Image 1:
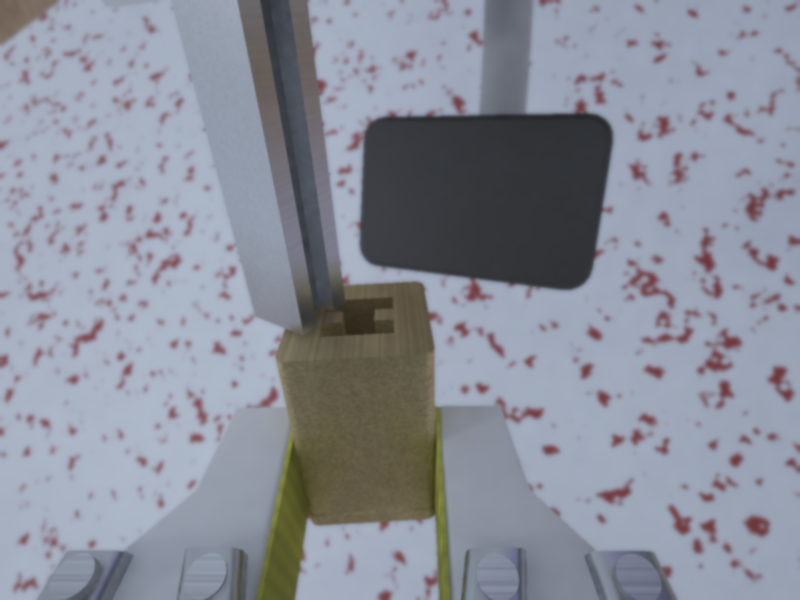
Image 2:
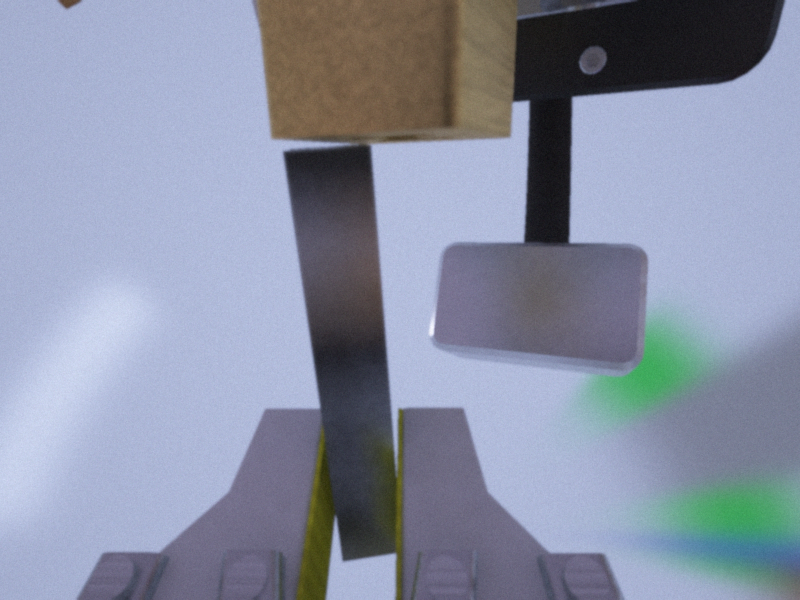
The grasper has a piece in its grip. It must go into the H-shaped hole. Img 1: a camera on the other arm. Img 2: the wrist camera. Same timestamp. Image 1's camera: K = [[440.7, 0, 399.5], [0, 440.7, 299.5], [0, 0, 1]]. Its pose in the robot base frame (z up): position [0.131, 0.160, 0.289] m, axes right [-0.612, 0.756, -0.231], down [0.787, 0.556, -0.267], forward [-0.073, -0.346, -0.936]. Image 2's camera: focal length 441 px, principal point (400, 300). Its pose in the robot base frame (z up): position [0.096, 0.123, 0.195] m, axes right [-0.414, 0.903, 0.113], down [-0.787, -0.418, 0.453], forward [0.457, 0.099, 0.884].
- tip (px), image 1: (301, 309)
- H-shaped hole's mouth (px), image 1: (358, 315)
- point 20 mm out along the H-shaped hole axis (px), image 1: (344, 175)
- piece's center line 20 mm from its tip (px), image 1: (274, 173)
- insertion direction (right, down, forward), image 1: [0.04, 0.87, 0.48]
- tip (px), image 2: (328, 147)
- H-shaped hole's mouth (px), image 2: (400, 138)
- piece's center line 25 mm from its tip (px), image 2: (349, 341)
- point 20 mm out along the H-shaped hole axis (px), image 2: (403, 311)
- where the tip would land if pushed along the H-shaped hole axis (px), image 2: (328, 141)
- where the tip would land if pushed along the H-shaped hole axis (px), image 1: (301, 313)
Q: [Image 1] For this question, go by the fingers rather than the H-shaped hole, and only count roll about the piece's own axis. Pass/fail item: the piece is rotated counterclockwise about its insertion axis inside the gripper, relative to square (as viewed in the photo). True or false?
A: False
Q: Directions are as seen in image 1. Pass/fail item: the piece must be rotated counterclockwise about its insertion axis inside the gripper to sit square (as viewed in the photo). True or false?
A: True
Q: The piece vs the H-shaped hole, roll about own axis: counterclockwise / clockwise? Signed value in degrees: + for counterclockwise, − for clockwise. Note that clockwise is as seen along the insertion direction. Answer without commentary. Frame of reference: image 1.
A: -33
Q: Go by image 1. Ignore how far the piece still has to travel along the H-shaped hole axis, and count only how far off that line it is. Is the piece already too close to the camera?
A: No
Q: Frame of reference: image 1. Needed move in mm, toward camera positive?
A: 3.1 mm
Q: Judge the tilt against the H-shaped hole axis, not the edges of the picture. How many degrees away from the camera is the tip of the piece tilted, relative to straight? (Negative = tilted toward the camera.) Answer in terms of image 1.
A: 4°
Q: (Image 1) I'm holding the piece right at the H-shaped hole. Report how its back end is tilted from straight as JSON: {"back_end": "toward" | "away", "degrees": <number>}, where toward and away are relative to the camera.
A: {"back_end": "toward", "degrees": 4}
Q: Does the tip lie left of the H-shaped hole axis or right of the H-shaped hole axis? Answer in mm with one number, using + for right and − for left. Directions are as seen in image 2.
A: -8.1
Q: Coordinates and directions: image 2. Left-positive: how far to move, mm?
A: -8.1 mm
